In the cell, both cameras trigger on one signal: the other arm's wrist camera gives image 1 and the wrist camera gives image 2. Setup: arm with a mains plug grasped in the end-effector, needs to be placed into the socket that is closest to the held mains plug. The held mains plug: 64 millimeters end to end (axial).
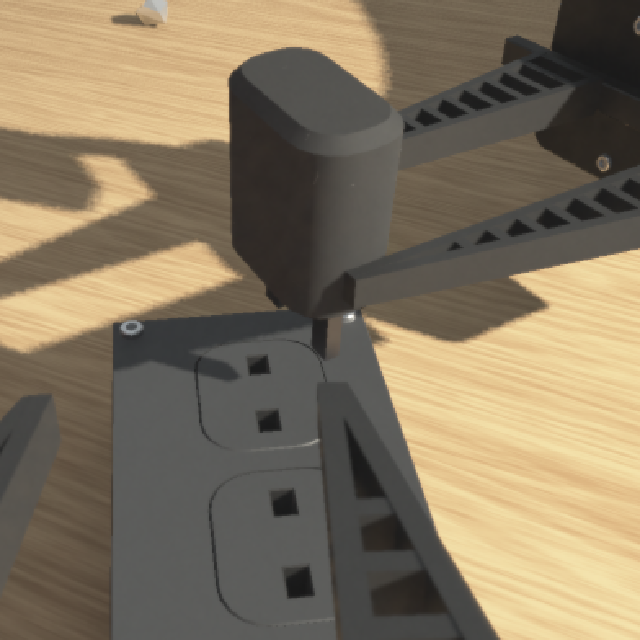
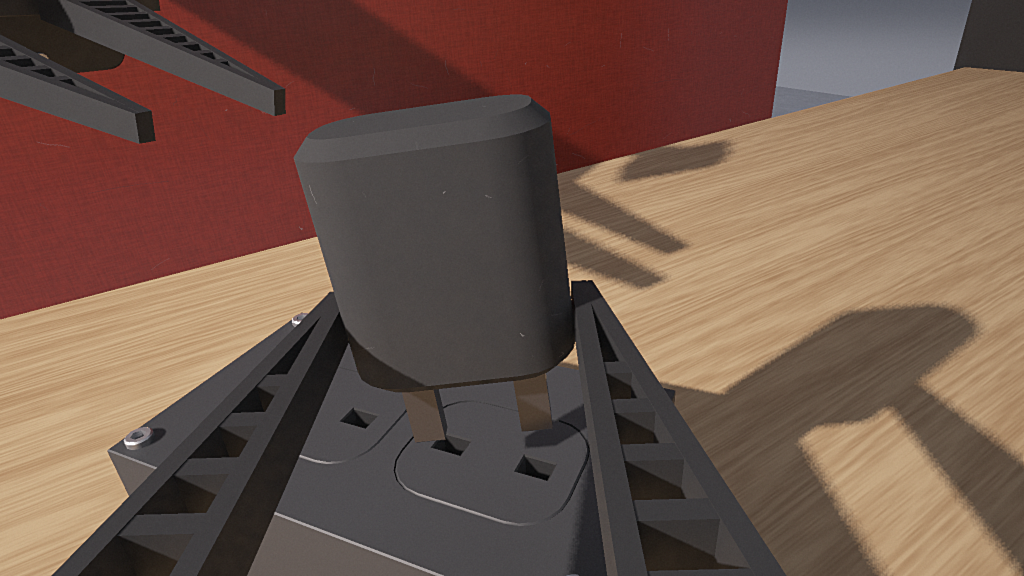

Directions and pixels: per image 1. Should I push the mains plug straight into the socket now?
Not yet. Swing the mains plug's rear end 5 degrees away from the camera, pivoting on its leading end. Turn it 23 degrees clockwise, as seen from its rear end. Shift the mains plug 9.5 mm left and 5.9 mm toward the camera. Then slide it straight in.
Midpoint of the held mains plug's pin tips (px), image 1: x=300, y=325
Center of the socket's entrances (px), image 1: x=262, y=391
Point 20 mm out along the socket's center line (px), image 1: x=262, y=330
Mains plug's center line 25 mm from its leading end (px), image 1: x=305, y=246
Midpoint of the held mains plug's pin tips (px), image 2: x=484, y=431
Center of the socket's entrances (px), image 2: x=492, y=455
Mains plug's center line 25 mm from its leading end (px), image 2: x=463, y=326
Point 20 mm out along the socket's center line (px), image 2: x=486, y=386
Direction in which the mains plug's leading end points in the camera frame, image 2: [0.14, 0.89, 0.43]
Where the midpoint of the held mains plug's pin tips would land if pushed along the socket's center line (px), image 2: x=490, y=491
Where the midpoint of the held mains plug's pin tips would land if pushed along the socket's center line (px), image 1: x=299, y=377
